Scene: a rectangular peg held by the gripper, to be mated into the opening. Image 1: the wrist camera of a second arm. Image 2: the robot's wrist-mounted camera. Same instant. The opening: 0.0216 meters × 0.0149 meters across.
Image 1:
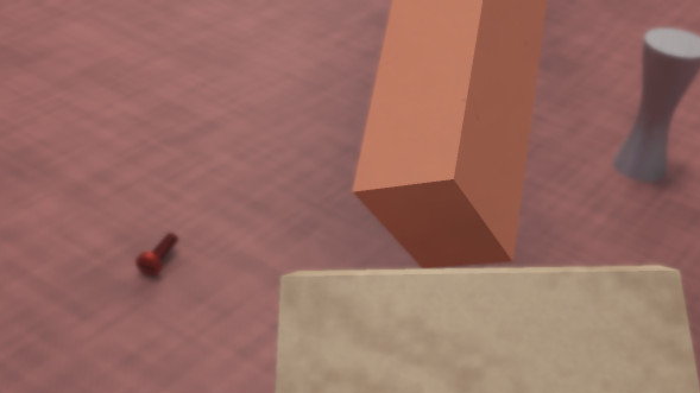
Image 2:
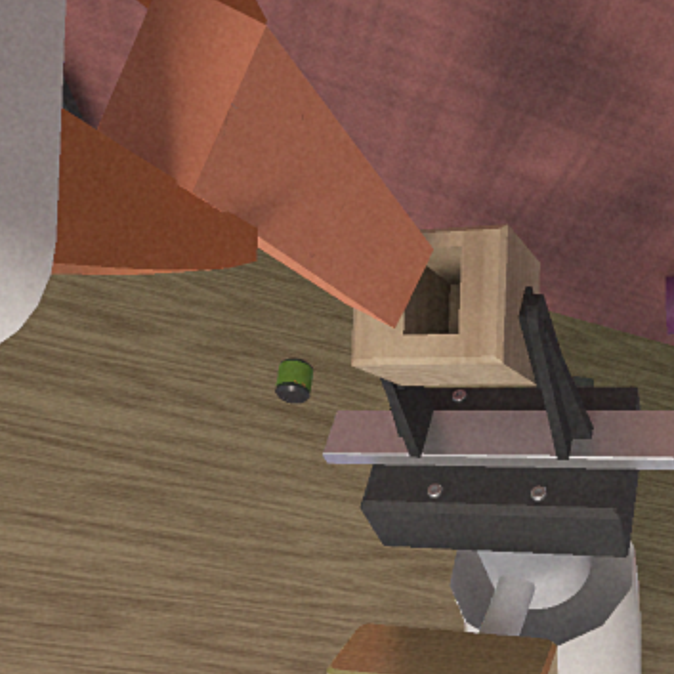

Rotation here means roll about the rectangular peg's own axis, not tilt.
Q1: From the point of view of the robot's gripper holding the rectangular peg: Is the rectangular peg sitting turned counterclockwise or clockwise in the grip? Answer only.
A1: Clockwise

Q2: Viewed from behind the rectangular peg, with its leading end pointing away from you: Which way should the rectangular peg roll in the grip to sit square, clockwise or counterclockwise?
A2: Counterclockwise

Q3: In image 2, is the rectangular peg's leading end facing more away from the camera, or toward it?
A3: Away

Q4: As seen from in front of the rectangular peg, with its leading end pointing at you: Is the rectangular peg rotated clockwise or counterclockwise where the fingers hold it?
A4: Counterclockwise
